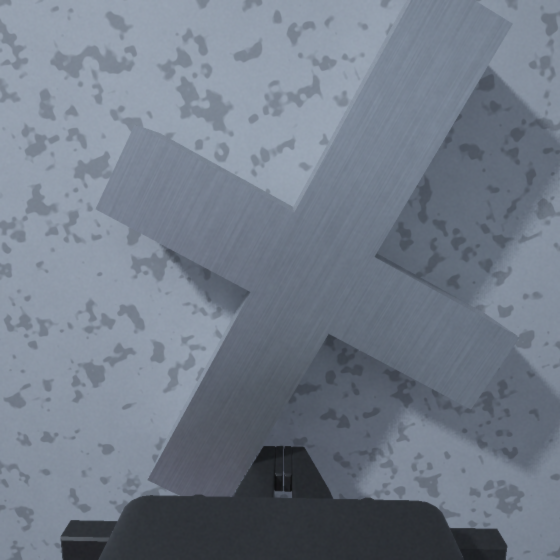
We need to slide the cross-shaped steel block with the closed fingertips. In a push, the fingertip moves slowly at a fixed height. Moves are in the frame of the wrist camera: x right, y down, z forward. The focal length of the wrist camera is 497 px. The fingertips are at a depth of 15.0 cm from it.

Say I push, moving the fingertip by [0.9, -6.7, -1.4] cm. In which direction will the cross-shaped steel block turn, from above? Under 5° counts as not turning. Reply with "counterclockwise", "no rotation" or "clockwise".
no rotation
